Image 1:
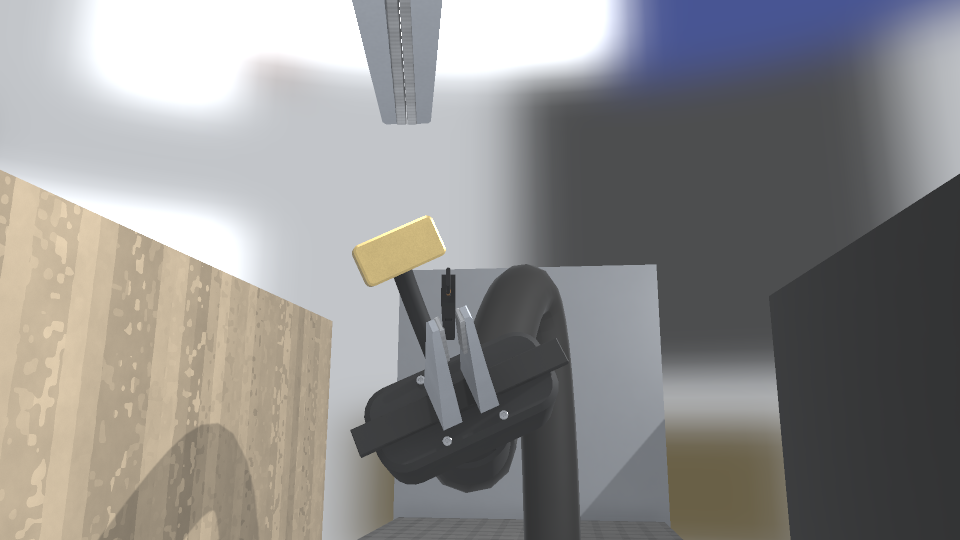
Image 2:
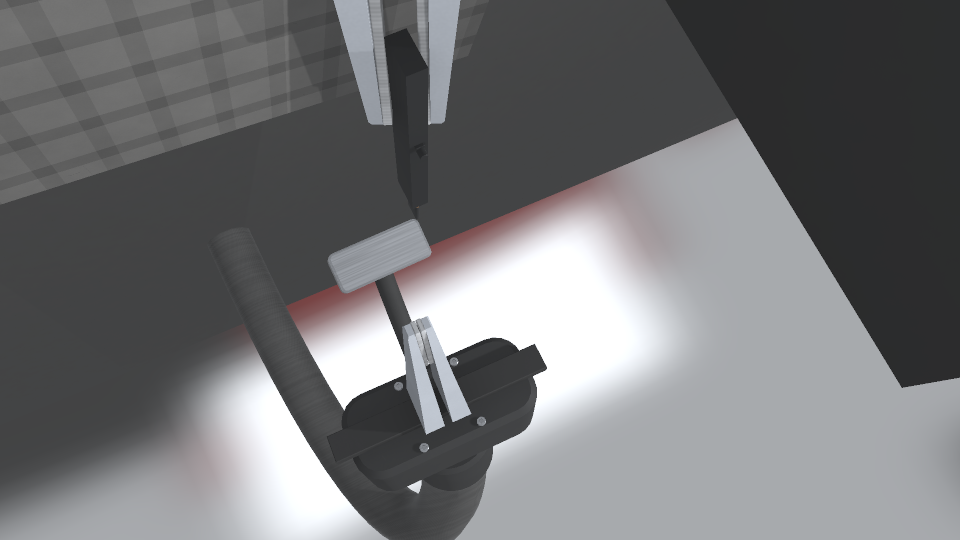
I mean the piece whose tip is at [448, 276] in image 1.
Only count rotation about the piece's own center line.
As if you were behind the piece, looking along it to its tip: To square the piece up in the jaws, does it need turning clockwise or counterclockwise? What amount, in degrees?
clockwise, 24.4°
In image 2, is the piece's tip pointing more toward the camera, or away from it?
away
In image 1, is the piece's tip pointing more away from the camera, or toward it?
toward
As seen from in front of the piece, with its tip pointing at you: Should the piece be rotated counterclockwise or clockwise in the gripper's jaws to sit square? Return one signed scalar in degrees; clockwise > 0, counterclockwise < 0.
-24.4
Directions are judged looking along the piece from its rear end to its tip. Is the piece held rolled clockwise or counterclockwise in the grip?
counterclockwise
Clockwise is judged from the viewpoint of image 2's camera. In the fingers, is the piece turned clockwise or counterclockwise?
counterclockwise
